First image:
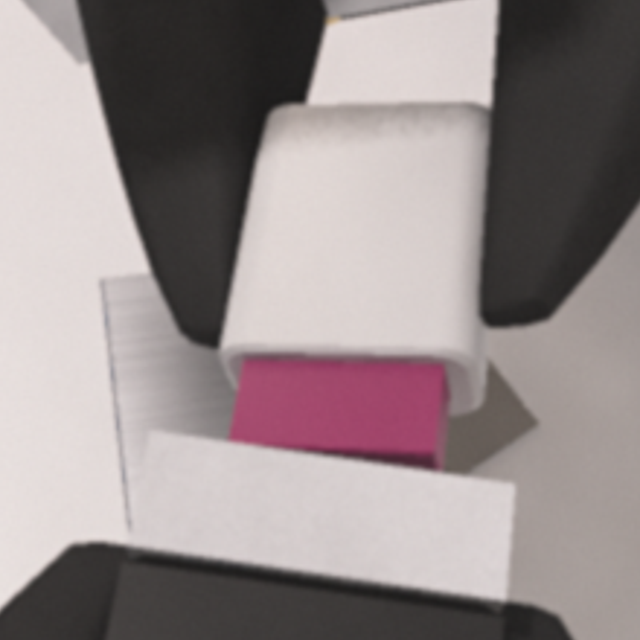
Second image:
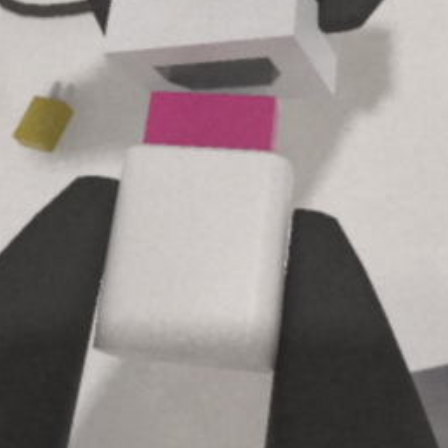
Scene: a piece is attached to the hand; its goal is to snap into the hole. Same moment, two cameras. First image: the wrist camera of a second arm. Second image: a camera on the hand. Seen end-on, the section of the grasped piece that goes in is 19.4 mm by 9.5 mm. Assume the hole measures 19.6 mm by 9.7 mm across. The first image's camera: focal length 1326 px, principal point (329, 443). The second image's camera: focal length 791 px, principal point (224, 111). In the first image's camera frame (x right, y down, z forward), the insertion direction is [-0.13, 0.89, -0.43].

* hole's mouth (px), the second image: (220, 75)
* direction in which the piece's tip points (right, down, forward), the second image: [0.11, -0.92, 0.38]
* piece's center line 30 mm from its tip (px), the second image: (192, 296)

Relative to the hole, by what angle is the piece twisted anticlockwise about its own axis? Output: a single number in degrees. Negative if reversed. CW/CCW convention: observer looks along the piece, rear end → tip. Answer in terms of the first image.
-14

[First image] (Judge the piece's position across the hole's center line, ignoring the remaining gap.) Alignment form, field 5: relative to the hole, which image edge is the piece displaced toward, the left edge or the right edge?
Right edge
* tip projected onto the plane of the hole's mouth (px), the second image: (220, 80)
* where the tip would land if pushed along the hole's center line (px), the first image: (332, 514)

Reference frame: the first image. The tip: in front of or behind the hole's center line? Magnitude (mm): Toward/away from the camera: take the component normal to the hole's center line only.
behind, 2 mm

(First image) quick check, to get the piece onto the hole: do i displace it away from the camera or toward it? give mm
toward the camera, 2 mm
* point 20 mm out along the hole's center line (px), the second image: (205, 197)
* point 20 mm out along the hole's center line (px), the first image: (352, 319)
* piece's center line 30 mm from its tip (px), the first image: (376, 210)
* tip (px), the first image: (338, 472)
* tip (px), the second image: (217, 105)
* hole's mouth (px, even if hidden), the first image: (325, 506)
